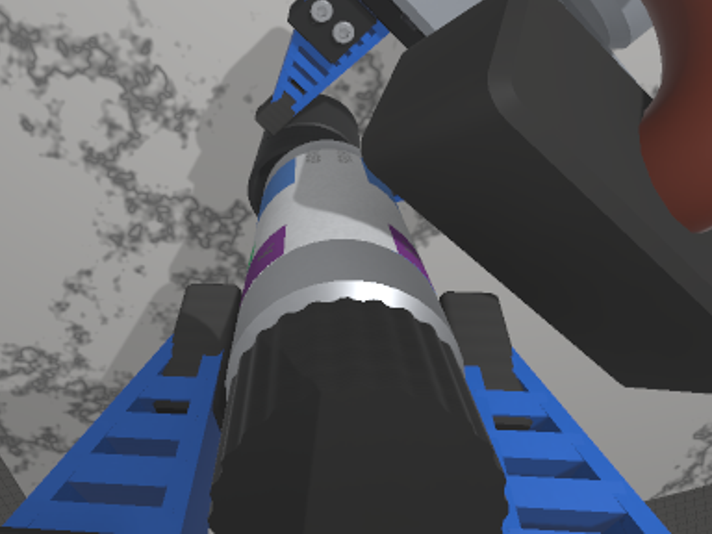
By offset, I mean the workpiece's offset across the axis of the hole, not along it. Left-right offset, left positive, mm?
-5.4 mm
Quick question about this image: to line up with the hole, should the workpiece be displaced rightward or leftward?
It should be displaced leftward.
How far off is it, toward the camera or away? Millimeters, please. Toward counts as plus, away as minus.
+16.9 mm
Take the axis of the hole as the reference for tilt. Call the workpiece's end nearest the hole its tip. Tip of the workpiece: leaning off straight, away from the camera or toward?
Away
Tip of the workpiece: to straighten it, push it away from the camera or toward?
Toward
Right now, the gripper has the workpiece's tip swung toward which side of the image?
Left
